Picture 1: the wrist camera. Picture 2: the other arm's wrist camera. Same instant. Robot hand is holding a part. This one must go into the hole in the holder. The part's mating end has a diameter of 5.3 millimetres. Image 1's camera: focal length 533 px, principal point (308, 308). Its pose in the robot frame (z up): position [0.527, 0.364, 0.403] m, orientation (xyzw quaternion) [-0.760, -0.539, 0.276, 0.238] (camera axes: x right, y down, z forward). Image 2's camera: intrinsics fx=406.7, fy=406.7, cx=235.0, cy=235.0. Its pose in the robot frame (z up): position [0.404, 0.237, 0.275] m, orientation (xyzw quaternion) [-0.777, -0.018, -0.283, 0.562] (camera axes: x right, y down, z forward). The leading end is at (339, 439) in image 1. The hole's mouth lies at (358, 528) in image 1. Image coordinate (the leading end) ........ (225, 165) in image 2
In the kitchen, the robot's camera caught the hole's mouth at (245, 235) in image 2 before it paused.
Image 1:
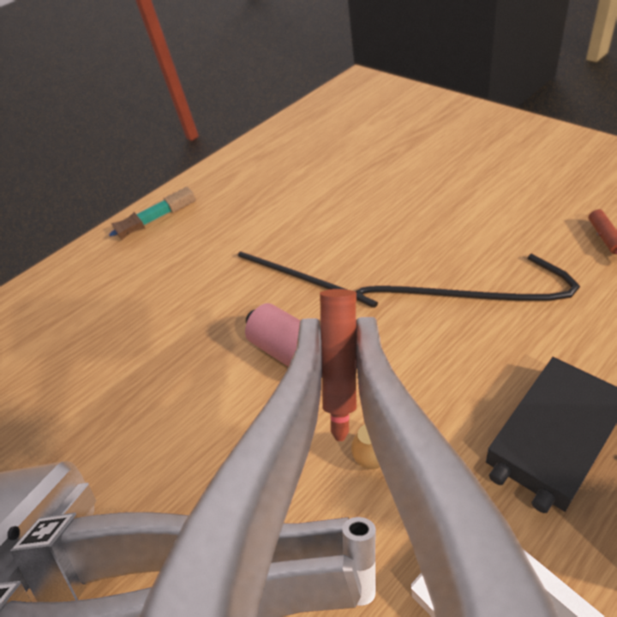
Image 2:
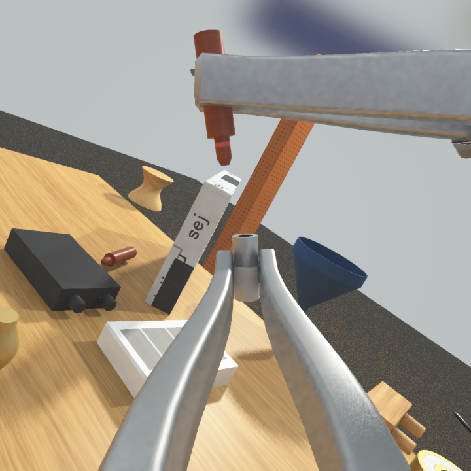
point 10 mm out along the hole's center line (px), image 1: (358, 500)
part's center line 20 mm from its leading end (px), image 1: (338, 372)
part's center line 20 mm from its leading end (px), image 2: (217, 105)
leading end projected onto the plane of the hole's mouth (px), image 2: (228, 238)
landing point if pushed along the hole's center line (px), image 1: (341, 512)

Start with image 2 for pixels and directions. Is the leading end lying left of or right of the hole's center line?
left

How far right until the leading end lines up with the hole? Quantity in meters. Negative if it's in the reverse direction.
0.0062

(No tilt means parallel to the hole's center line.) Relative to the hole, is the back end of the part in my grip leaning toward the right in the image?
No

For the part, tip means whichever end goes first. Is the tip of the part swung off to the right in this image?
Yes.

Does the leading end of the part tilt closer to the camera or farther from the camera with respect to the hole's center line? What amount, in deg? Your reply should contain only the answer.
0 degrees

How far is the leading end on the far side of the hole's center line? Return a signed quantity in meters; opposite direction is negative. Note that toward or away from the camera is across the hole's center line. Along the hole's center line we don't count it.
-0.0055

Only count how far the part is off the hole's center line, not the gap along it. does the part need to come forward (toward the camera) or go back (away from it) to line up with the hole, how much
back, 5.5 mm

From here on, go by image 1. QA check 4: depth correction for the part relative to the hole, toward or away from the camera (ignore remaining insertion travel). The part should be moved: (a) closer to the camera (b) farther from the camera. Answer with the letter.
a

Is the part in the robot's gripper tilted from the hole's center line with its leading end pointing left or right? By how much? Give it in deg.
0 degrees
